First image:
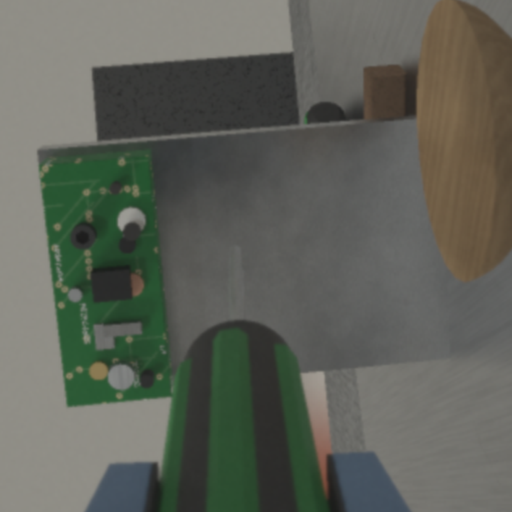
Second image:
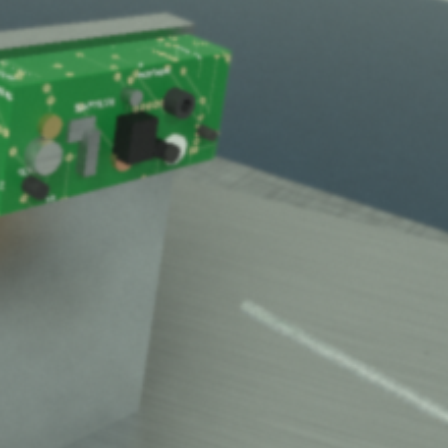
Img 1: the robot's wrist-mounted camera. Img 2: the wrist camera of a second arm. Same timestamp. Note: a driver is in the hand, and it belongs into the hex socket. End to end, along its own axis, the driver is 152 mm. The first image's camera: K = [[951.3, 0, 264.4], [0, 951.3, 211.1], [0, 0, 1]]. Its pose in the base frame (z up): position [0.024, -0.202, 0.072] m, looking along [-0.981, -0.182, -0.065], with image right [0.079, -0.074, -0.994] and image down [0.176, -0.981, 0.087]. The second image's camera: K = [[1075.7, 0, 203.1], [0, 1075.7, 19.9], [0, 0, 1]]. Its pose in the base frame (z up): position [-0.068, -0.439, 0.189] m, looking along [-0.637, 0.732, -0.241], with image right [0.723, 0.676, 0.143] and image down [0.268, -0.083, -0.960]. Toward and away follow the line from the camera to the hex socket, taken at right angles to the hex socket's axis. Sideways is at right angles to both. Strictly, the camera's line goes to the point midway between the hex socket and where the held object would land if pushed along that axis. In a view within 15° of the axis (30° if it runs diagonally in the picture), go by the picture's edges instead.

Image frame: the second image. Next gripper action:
Swing the driver's rear end 2° away from the camera, pivoting on its tip. Turn it 2° counterclockwise, as seen from its rear end. Move the driver 36 mm up in the image and 19 mm toward the camera. Then push it straight in.
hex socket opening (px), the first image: (82, 237)
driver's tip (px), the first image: (234, 250)
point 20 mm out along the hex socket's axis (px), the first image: (73, 253)
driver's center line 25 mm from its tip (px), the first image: (235, 277)
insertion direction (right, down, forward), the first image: [-0.08, -0.18, 0.98]
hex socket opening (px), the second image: (185, 106)
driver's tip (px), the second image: (244, 305)
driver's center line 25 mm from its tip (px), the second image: (328, 352)
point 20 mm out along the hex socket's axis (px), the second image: (247, 133)
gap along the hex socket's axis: 28 mm
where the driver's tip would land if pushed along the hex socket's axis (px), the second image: (160, 257)
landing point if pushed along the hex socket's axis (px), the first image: (230, 228)
